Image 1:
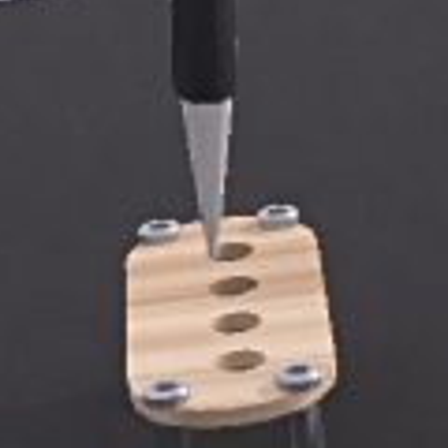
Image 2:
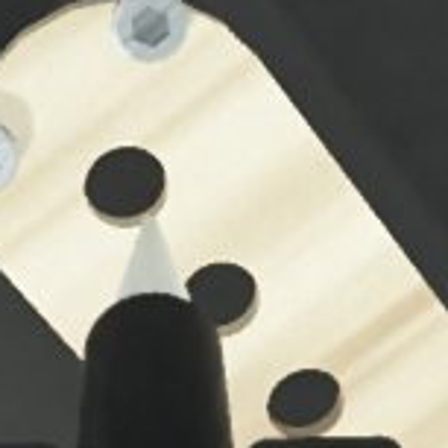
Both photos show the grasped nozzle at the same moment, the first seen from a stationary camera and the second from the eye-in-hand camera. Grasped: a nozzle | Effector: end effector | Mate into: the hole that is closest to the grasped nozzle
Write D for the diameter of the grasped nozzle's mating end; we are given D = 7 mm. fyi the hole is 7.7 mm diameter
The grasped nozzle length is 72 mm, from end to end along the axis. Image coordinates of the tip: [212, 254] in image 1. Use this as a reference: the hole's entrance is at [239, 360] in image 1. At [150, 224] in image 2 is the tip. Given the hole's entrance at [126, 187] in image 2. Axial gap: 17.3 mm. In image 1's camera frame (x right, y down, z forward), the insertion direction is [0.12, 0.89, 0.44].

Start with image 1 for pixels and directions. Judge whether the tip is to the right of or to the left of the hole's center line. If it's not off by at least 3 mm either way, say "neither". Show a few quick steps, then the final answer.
Tip at [212, 254], hole at [239, 360]
Gap along the axis ≈ 17.3 mm
Pushed straight in, it lands at [227, 368]
Its miss has a component of 12.8 px to the left
Scale that way ≈ 7.06 px/mm
Offset = 12.8 / 7.06 = 1.8 mm
Answer: neither
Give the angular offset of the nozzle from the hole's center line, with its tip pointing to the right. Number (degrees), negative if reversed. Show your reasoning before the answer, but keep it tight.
Tip at [212, 254]
30 mm back along its center line: [204, 52]
If it were straight, that would be at [185, 49]
The difference has a component of 18.9 px to the right
At about 7.41 px/mm, that's 18.9 / 7.41 = 2.6 mm
Its rear end leans asin(2.6 / 30) = 5° that way, so its tip points to the left
Answer: -5
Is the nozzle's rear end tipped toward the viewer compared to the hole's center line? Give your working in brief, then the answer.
Tip at [212, 254]
30 mm back along its center line: [204, 52]
If it were straight, that would be at [185, 49]
The difference has a component of 4.5 px toward the viewer
At about 2.31 px/mm, that's 4.5 / 2.31 = 1.9 mm
Its rear end leans asin(1.9 / 30) = 4° that way, so its tip points away from the viewer
Answer: Yes
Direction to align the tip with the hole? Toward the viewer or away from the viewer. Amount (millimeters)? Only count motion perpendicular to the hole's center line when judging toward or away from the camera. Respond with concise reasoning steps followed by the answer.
Image 1: tip at [212, 254], hole at [239, 360]
Image 2: tip at [150, 224], hole at [126, 187]
Let g be the gap along the axis, d the offset away from image 1's camera, and s the offset to the right in image 1
s ≈ -1.8 mm
In image 1 it looks 15.1 mm out along the axis: 0.92 g + 0.39 d = 15.1
In image 2 it looks 3.3 mm out along the axis: 0.33 g + 0.87 d + 0.35 s = 3.3
Solving: g = 17.3 mm, d = -2.0 mm
Answer: 2.0 mm away
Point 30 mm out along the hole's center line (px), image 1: [213, 162]
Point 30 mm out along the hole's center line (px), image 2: [168, 320]
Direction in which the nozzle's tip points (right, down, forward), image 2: [-0.02, -0.44, 0.90]
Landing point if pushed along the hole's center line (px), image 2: [127, 157]
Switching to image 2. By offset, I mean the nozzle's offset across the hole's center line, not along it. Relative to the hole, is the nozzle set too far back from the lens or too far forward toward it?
Too far forward toward the lens, 2.6 mm.
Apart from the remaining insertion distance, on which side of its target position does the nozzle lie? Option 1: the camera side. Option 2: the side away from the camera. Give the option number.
1
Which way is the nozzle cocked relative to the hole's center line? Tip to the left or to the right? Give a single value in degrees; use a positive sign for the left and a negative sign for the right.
-6
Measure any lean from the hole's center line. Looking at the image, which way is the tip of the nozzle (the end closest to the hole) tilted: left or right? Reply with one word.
right
